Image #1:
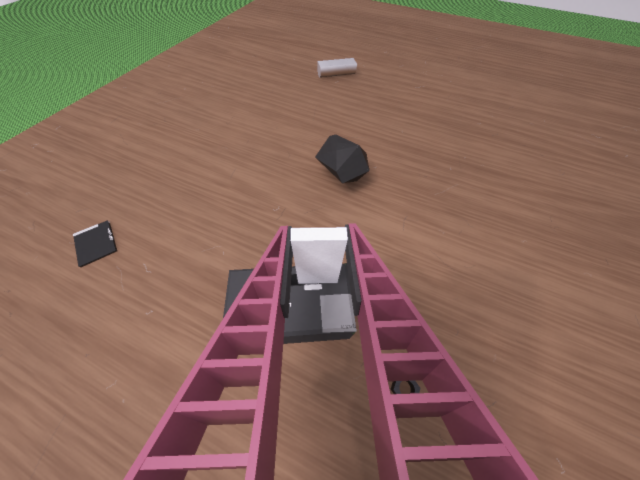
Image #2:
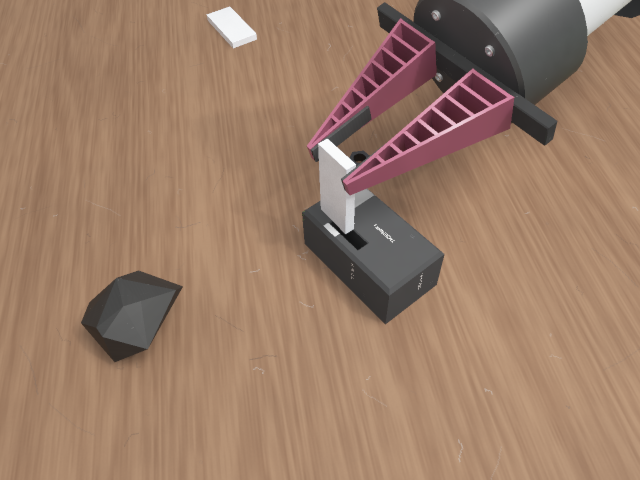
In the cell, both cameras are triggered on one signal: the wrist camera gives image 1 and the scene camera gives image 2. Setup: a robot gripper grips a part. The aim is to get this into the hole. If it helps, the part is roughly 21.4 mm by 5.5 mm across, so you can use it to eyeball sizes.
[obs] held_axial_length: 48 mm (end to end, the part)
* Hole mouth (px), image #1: (299, 279)
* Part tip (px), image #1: (317, 278)
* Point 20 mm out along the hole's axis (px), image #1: (297, 264)
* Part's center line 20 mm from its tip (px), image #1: (318, 263)
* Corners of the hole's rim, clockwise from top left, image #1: (279, 274), (319, 272), (320, 283), (279, 286)
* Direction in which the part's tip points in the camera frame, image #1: [-0.02, 0.50, 0.86]
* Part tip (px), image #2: (337, 219)
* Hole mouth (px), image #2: (348, 232)
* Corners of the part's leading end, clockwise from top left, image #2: (320, 209), (329, 204), (353, 229), (345, 234)
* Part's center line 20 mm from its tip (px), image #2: (336, 193)
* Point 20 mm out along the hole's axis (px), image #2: (348, 207)
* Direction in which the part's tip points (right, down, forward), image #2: [0.03, 0.60, 0.80]
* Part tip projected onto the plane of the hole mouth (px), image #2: (337, 220)
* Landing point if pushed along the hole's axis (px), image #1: (317, 279)
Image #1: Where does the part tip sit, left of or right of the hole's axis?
Right
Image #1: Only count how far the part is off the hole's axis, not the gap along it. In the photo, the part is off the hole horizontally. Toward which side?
The right side
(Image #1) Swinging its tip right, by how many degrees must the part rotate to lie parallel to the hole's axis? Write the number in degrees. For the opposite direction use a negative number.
0
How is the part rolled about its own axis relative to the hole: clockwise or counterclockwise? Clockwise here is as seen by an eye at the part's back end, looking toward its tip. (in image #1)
Clockwise
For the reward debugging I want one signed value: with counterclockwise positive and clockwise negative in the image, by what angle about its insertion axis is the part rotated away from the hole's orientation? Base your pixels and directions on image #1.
-3°
